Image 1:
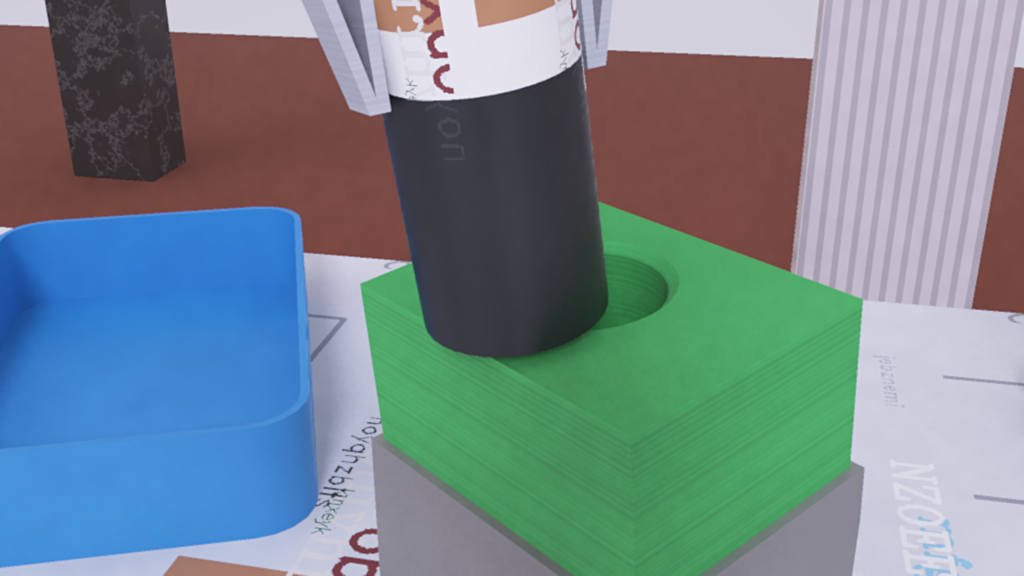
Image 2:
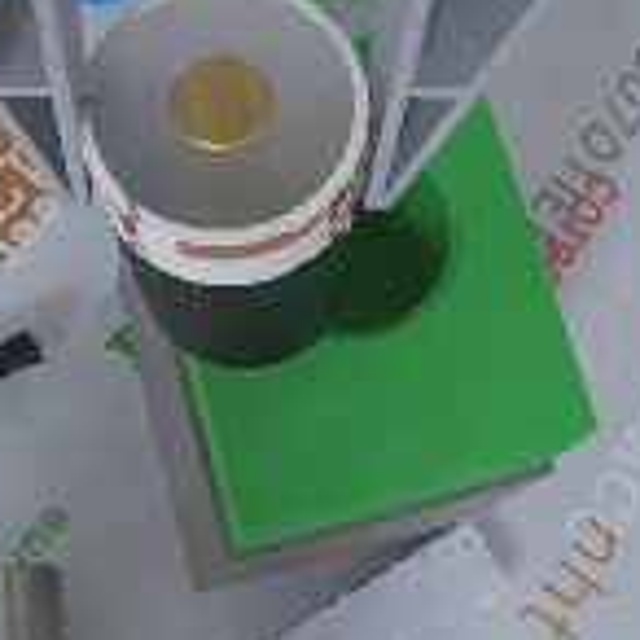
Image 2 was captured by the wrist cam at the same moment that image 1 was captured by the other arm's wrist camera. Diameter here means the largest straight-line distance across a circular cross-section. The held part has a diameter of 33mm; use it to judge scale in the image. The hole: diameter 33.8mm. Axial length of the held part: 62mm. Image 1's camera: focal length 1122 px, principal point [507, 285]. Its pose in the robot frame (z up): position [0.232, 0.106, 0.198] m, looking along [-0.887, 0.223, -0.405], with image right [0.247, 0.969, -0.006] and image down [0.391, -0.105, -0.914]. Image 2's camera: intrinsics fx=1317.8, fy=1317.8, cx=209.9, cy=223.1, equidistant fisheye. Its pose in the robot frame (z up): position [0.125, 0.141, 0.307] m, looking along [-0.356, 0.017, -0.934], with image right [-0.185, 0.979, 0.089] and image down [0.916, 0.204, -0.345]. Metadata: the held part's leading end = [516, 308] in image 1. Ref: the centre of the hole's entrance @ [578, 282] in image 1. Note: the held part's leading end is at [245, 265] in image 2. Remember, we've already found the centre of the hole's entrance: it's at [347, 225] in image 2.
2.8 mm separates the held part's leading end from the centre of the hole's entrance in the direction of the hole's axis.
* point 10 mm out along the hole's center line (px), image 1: [575, 234]
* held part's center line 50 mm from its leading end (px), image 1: [473, 33]
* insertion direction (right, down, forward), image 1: [0.08, 0.89, 0.46]
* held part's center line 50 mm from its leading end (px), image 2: [227, 141]
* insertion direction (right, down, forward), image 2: [0.00, 0.32, 0.95]
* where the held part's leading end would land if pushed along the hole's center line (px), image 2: [244, 271]
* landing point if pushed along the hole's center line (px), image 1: [517, 322]
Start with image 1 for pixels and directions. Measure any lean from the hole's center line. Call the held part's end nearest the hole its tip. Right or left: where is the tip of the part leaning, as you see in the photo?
right
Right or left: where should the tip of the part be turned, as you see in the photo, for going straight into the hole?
left
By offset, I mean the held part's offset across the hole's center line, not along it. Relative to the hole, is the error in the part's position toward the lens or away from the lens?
Toward the lens
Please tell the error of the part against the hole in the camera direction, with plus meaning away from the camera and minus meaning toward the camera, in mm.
-13.9 mm
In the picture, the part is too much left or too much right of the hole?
Too much left
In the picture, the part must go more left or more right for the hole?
More right
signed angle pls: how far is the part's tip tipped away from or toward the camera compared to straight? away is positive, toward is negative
+1.6°
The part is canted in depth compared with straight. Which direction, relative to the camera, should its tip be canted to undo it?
Toward the camera
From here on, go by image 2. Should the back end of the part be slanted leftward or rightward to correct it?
It should be slanted rightward.
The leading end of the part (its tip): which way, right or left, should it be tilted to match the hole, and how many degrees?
Left, 3.8°
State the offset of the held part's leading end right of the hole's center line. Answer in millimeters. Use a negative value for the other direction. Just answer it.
-14.5
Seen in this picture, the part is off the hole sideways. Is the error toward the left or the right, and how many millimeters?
Toward the left, 14.5 mm
